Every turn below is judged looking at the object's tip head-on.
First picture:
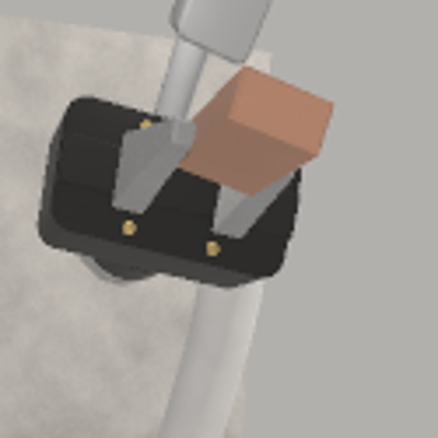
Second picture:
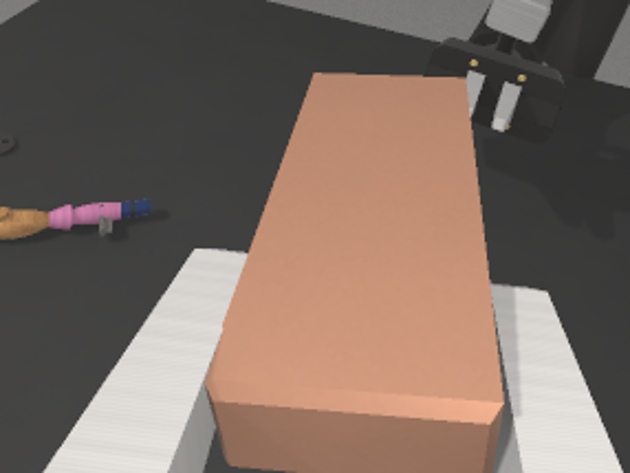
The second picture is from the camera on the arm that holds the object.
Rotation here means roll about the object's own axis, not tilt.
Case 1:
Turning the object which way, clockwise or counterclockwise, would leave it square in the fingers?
Counterclockwise
